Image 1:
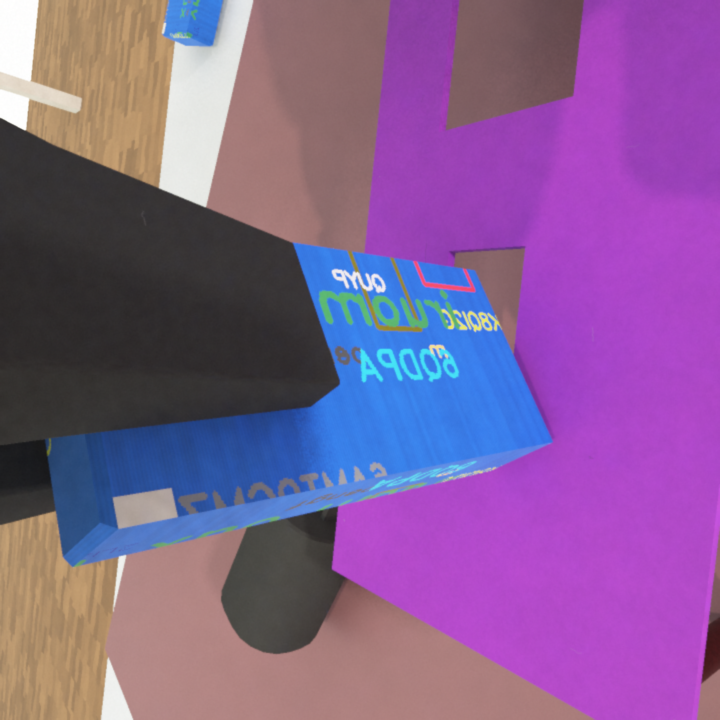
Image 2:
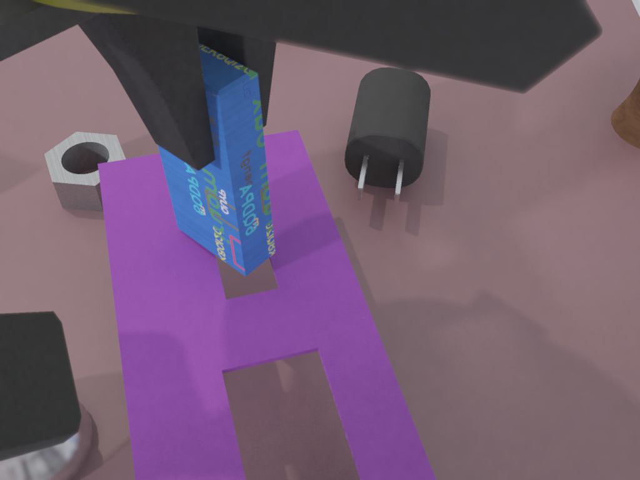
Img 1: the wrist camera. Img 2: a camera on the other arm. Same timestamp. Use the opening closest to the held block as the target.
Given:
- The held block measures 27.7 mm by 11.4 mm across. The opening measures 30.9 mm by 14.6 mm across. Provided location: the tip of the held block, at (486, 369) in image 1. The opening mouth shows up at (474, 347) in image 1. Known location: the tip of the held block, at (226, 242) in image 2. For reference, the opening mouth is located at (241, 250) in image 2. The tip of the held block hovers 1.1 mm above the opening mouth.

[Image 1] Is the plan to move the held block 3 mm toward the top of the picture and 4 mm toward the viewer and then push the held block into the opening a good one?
Not yet. That move goes the wrong way. Swing the held block's tail end 3.9° toward the top of the picture, pivoting on its tip. Twist it 32.5° clockwise, as seen from its tail end. Move the held block 3 mm toward the top of the picture and 4 mm away from the viewer. Then slide it straight in.
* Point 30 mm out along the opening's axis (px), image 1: (320, 329)
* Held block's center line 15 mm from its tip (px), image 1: (418, 371)
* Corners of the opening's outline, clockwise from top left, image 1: (448, 251), (525, 245), (502, 455), (429, 437)
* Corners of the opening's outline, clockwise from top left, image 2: (205, 215), (254, 206), (279, 288), (226, 299)
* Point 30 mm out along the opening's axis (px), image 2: (233, 174)
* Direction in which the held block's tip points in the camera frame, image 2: [0.02, 0.68, 0.73]
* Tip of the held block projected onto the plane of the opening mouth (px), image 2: (226, 244)
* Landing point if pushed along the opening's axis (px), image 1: (490, 369)
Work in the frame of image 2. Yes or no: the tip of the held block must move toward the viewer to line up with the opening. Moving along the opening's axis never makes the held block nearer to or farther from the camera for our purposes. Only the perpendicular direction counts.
Yes
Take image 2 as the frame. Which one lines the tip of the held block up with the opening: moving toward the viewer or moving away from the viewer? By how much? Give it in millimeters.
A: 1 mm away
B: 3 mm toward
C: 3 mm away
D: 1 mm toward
B
